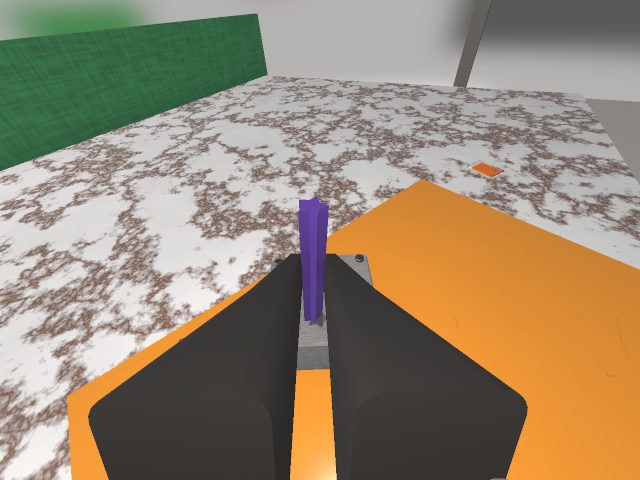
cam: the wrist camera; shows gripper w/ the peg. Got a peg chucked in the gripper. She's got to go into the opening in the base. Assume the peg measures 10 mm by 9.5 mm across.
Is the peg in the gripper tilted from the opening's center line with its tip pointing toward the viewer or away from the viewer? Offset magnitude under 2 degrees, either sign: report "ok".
Away
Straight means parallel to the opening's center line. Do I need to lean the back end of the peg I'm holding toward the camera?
No.
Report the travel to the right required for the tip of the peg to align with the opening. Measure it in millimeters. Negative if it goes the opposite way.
2.9
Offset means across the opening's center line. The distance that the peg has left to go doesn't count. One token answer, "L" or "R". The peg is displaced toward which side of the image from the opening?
L
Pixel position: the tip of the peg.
(312,315)
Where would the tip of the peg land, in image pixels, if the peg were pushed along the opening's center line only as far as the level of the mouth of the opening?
(312,318)
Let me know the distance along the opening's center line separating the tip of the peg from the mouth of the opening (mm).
2.7 mm
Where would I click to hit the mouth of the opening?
(318,318)
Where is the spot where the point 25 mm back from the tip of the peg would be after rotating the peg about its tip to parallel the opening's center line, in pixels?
(308,287)
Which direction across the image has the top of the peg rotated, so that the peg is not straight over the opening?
Right
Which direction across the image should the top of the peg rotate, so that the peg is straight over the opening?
Left
